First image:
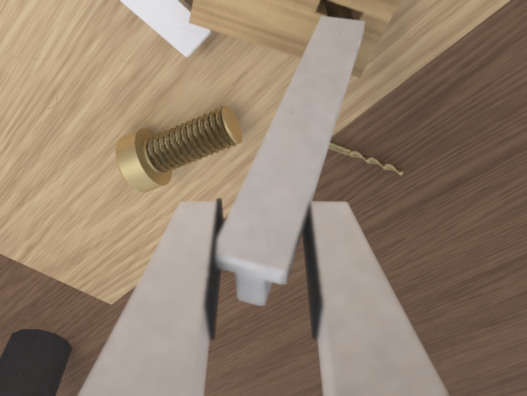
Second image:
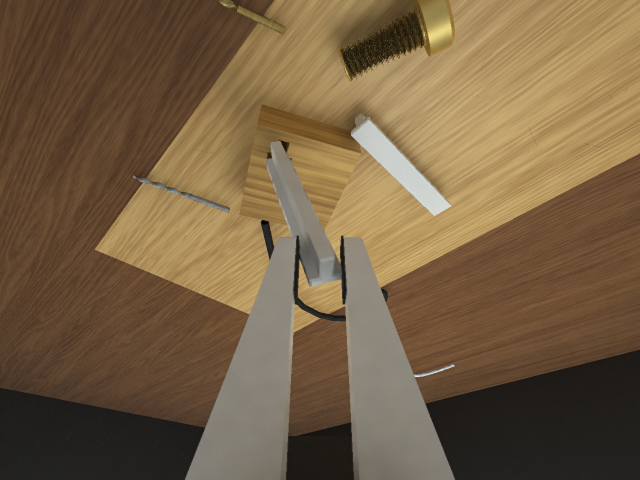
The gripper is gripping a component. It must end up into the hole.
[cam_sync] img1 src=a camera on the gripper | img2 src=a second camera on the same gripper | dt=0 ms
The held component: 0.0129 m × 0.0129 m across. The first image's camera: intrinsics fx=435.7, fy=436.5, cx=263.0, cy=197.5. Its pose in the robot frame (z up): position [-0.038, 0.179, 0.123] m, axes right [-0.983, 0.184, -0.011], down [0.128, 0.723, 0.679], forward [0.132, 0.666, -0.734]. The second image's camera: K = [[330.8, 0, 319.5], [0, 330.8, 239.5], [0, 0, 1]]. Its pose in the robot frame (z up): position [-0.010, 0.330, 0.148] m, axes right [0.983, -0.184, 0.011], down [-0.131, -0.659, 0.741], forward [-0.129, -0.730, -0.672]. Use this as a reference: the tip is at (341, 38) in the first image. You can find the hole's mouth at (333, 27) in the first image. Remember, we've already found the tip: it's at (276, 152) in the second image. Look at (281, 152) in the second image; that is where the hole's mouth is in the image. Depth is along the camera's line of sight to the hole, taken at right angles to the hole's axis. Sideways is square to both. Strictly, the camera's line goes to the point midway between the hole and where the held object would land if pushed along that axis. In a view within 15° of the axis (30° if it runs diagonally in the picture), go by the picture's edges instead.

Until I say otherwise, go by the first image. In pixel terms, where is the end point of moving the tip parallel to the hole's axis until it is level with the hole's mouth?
(339, 34)

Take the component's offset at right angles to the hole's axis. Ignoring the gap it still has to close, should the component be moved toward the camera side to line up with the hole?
Yes

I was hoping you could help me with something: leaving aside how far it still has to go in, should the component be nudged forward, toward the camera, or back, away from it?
forward

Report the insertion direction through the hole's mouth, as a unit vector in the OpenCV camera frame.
[0.01, -0.68, 0.73]

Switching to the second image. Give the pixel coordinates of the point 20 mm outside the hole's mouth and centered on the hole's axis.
(278, 174)

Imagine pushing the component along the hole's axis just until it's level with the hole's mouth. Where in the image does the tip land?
(276, 149)

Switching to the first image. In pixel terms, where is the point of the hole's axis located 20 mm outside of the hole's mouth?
(340, 56)

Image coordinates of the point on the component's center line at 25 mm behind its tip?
(324, 82)

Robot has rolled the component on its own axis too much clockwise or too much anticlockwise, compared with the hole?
anticlockwise

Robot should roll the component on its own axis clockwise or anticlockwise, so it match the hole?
clockwise

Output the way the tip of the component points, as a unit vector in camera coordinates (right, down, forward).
[0.29, -0.71, 0.64]

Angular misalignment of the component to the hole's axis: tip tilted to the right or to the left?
Right

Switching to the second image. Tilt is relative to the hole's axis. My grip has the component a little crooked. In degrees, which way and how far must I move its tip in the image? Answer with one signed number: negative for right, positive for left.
-15.0°

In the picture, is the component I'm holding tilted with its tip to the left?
Yes
